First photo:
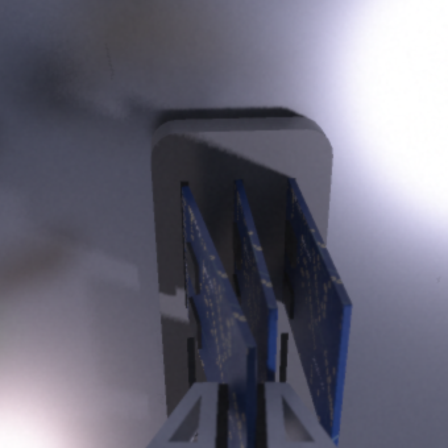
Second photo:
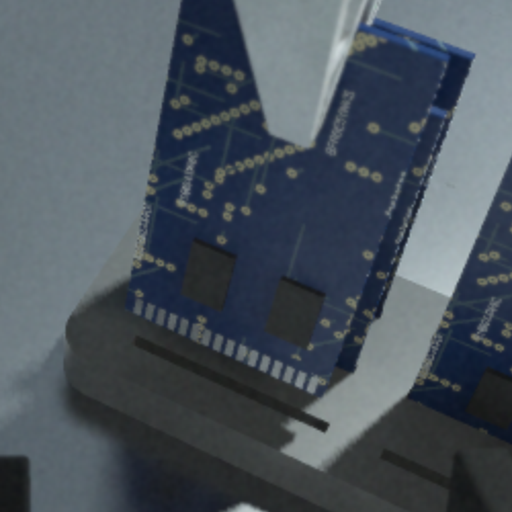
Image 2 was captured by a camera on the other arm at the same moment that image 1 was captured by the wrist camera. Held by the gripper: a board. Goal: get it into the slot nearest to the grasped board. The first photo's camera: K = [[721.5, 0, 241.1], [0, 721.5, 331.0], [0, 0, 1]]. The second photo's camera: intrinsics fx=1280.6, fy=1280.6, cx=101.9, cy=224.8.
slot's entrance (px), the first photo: (187, 248)
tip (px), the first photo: (188, 254)
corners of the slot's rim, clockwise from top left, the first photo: (180, 181), (188, 181), (193, 308), (185, 308)
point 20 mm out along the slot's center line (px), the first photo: (190, 287)
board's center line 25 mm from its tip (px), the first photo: (207, 308)
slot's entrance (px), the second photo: (228, 383)
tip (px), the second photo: (222, 350)
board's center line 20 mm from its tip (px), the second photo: (246, 263)
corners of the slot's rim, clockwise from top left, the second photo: (136, 335), (330, 423), (325, 433), (130, 344)
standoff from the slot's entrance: 7.8 mm
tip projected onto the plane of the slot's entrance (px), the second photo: (216, 377)
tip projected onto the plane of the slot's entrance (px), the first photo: (186, 240)

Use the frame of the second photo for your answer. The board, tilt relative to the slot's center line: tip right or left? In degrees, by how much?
2 degrees left

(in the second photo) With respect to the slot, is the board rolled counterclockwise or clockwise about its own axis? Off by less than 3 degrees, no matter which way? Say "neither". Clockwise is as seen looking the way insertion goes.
neither

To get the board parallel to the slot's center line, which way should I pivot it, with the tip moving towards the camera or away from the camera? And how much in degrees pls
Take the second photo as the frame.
6 degrees away

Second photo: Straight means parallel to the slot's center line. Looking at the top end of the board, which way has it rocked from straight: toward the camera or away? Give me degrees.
Away from the camera, 6°

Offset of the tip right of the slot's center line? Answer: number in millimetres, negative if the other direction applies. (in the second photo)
-2.0

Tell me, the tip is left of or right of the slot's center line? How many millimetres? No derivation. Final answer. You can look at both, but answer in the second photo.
2.0 mm left
